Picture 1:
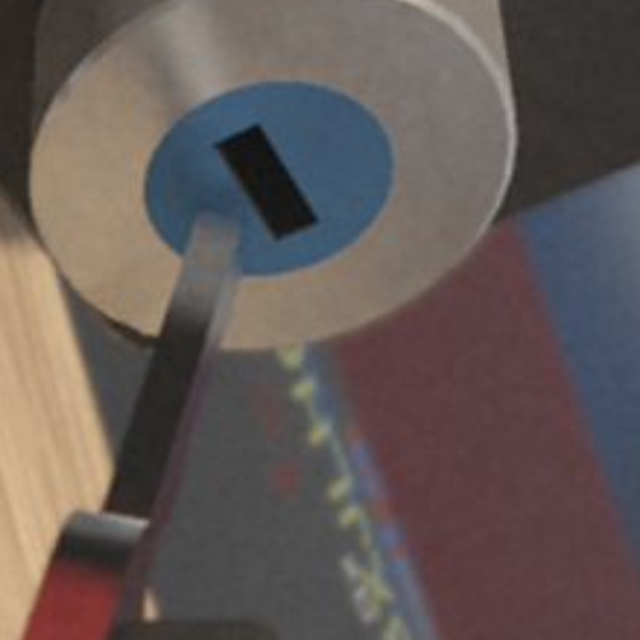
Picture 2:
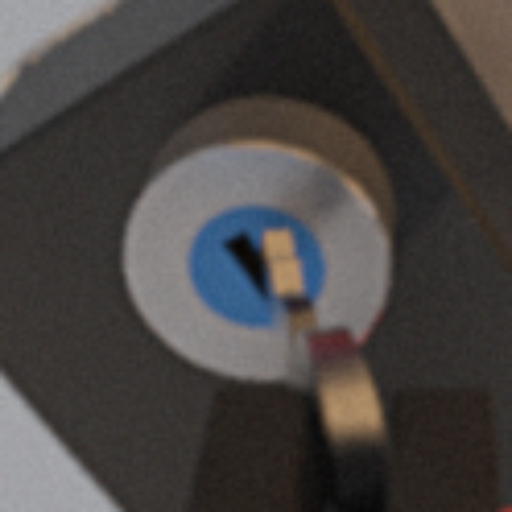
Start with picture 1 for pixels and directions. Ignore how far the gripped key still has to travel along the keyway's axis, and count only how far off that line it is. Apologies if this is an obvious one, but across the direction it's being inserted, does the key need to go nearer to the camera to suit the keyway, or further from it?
nearer
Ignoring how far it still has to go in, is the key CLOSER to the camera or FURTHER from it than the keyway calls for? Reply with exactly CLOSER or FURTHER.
FURTHER
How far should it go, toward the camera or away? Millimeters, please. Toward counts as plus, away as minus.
+2 mm
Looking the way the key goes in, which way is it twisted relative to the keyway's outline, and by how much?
Clockwise, 31°
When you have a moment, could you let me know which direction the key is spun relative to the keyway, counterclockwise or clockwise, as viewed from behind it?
Clockwise
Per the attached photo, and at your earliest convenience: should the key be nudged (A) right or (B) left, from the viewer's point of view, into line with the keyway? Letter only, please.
A
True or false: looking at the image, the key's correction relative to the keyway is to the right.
True
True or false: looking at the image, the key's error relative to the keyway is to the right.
False
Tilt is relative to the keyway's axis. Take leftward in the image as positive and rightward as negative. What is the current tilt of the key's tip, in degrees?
-13°
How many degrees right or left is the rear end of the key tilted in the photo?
13° left.
